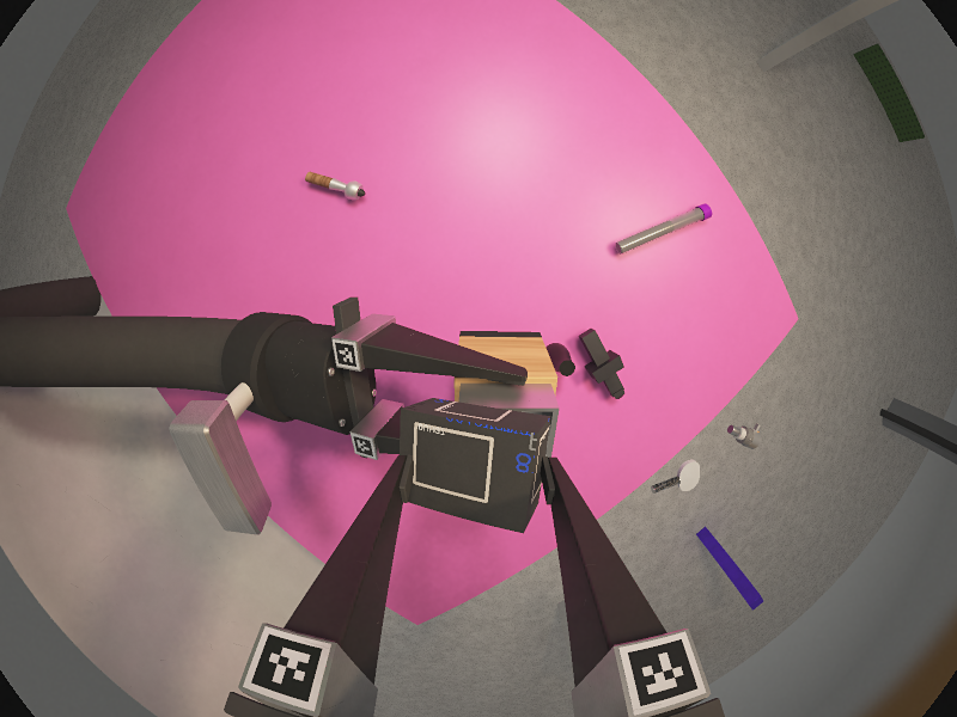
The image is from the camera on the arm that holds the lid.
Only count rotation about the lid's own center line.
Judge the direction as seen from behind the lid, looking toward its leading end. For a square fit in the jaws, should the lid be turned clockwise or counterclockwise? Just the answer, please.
counterclockwise
